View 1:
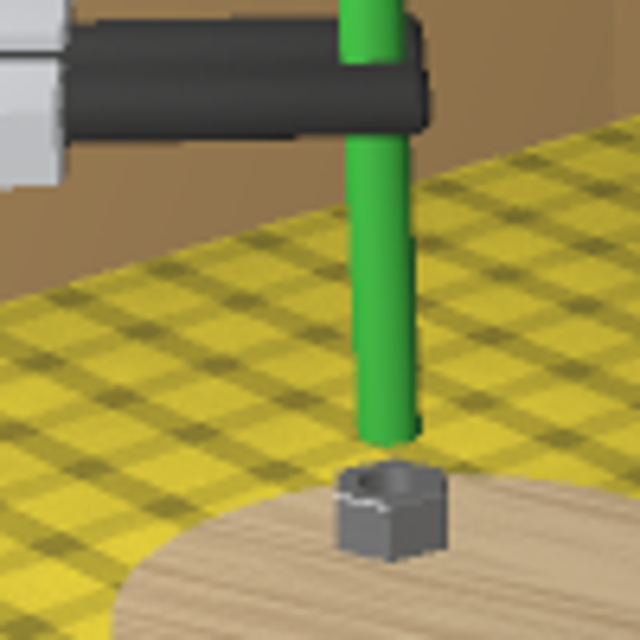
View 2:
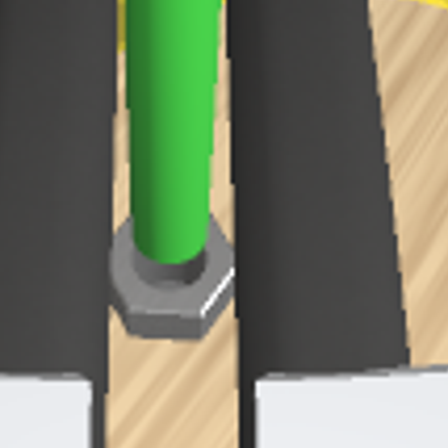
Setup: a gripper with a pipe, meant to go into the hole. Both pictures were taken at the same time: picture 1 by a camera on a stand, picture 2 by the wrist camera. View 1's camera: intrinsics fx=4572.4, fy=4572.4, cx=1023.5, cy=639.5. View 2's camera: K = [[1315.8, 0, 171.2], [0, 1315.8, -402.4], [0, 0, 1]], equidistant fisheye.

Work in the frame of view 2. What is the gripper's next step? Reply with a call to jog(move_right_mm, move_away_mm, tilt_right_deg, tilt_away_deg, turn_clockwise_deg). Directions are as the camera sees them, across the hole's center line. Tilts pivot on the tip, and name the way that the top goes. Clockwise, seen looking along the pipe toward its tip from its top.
jog(0.0, -0.1, 0, 0, 0)
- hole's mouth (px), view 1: (390, 481)
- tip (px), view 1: (389, 433)
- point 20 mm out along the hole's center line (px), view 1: (385, 356)
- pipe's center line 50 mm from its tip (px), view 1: (376, 111)
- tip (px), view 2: (169, 231)
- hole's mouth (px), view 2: (169, 257)
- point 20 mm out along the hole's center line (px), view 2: (169, 184)
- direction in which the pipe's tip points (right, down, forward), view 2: [-0.01, 0.82, 0.58]
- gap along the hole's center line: 8 mm
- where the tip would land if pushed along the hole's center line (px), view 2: (169, 257)
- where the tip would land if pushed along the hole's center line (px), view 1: (391, 481)

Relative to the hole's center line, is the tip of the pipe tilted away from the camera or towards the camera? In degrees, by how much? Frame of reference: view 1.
0 deg
